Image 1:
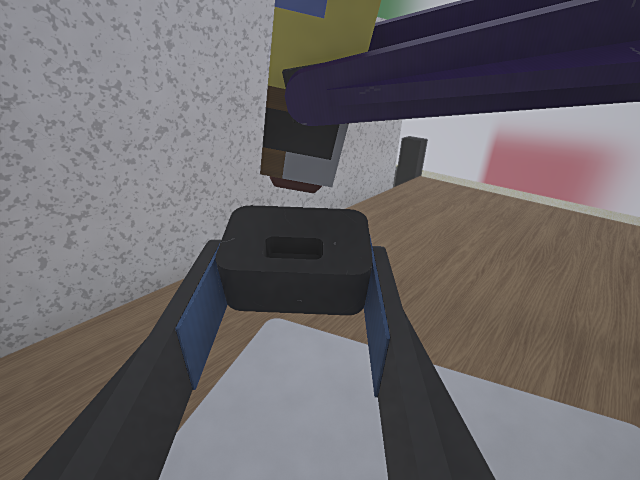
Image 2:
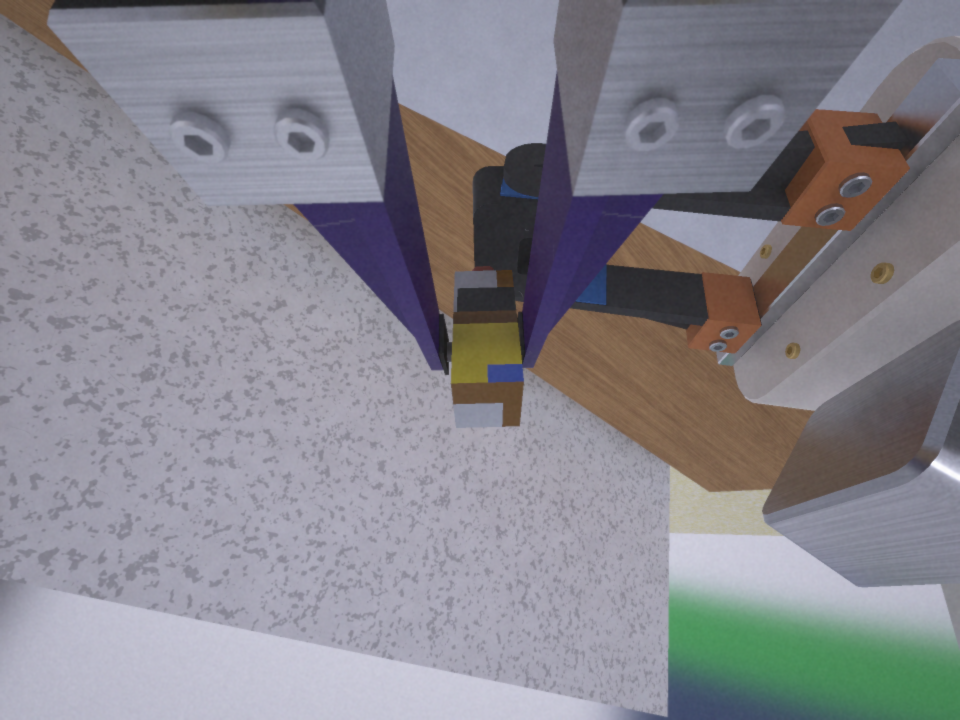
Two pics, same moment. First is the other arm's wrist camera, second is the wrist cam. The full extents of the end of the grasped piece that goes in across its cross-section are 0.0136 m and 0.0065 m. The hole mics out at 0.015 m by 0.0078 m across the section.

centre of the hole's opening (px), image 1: (293, 247)
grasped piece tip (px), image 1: (295, 184)
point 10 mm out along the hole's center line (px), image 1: (292, 216)
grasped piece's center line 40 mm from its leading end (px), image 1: (326, 5)
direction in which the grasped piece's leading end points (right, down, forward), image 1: [-0.19, 0.73, 0.66]
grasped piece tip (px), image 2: (483, 282)
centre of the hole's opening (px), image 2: (531, 257)
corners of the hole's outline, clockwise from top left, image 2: (519, 238), (547, 237), (541, 274), (516, 274)
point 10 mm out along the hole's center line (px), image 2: (533, 282)
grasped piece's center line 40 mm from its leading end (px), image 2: (487, 392)
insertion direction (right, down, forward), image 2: [-0.02, -0.85, 0.52]
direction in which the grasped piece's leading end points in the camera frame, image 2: [-0.02, -0.75, 0.66]
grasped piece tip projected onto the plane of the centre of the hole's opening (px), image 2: (482, 259)
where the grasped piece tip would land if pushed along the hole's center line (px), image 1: (296, 212)

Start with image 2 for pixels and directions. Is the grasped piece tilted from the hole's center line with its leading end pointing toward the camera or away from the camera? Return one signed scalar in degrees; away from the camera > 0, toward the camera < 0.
10

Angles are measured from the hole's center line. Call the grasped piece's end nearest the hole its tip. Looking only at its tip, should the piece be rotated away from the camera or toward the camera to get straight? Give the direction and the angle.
Toward the camera, 10°

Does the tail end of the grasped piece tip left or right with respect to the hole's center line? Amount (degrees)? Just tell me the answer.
right, 1 deg

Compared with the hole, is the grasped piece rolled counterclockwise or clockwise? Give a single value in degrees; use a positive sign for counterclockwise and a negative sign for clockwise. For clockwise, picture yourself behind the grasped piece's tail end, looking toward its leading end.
1
